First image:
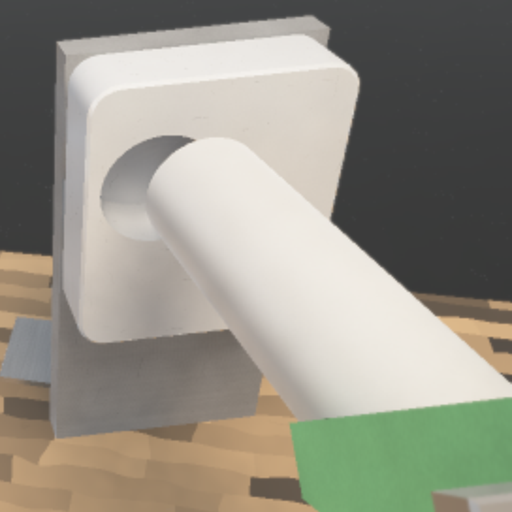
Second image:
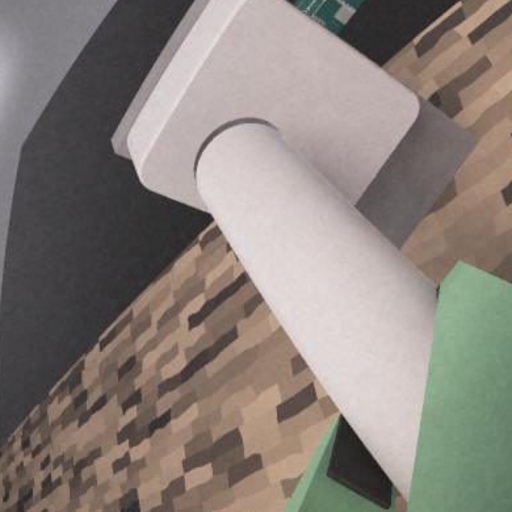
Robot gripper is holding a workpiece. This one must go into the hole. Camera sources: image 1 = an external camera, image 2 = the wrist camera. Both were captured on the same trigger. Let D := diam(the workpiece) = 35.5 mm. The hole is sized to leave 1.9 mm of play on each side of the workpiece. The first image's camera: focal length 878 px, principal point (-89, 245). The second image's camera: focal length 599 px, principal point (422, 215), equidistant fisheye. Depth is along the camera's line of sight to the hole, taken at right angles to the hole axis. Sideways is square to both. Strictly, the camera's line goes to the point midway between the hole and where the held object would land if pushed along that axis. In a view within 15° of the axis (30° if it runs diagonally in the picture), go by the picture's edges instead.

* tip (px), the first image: (203, 192)
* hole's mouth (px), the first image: (159, 189)
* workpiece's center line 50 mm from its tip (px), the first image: (287, 284)
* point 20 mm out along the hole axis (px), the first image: (180, 221)
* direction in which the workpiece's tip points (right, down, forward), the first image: [-0.13, -0.51, 0.85]
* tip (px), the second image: (244, 171)
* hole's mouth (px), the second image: (241, 163)
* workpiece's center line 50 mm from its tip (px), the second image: (303, 244)
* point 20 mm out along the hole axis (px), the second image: (259, 188)
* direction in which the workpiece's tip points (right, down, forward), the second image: [-0.56, -0.47, 0.68]
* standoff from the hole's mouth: 23 mm
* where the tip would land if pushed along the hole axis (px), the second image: (225, 142)
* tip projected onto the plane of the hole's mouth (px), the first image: (177, 157)

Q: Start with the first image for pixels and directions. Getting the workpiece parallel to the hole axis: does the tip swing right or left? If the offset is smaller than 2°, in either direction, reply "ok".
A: right

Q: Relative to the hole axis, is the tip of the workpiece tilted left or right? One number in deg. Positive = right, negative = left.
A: -3

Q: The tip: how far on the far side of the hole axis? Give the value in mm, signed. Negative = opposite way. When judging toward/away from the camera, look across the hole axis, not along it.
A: -7

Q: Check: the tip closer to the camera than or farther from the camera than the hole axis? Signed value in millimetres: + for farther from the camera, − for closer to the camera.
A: -7

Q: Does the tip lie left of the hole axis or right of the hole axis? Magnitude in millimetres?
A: right, 10 mm

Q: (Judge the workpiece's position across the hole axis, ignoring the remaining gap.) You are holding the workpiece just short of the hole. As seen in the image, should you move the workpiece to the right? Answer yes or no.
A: No

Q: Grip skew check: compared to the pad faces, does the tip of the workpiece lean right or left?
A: left
